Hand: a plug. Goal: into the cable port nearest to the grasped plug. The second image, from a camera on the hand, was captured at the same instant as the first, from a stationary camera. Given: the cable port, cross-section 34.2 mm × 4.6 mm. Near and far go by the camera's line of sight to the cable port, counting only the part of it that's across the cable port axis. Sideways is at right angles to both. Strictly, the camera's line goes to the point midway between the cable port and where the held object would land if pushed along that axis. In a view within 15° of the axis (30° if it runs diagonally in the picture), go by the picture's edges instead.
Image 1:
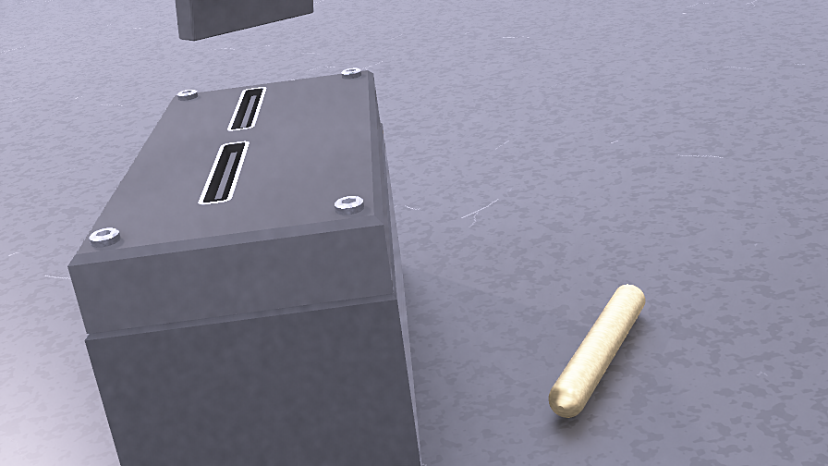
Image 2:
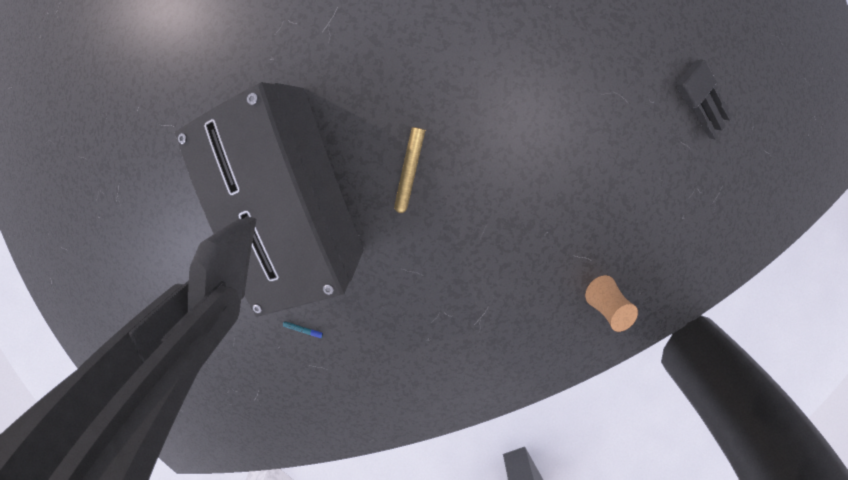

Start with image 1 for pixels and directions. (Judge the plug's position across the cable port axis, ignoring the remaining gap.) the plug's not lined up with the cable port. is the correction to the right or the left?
to the left
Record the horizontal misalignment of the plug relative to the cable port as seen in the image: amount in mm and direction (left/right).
10 mm right
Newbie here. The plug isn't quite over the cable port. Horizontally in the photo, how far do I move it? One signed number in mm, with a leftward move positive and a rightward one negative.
+10 mm
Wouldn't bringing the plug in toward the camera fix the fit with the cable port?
Yes
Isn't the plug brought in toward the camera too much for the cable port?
No
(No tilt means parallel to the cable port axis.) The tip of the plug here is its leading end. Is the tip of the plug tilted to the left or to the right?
The tip is tilted to the left.
